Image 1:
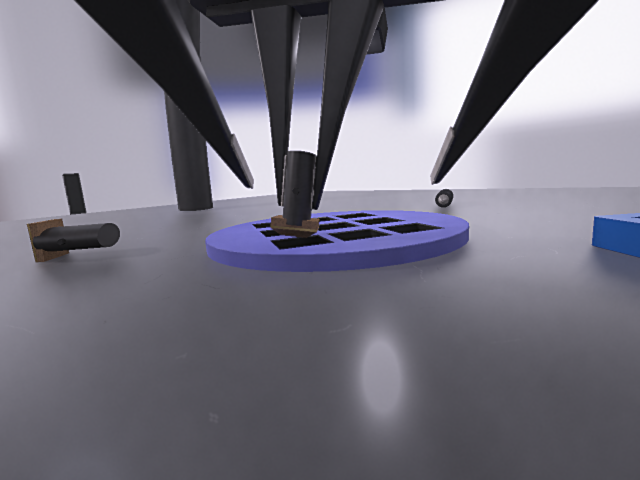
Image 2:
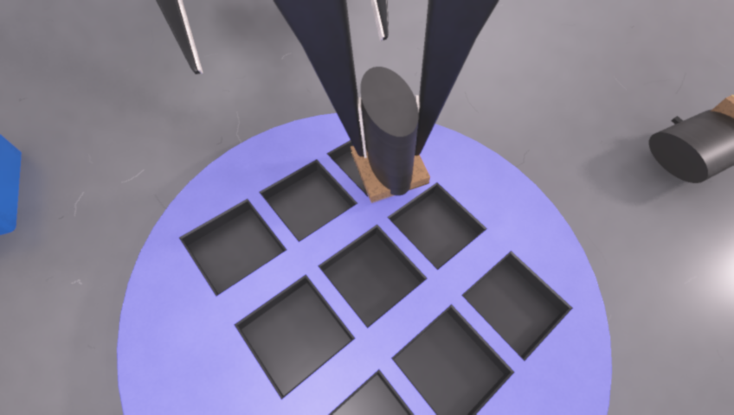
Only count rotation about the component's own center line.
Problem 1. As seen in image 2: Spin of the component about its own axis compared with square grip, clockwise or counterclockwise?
Counterclockwise
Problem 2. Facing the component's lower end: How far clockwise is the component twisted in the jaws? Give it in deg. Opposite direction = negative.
20
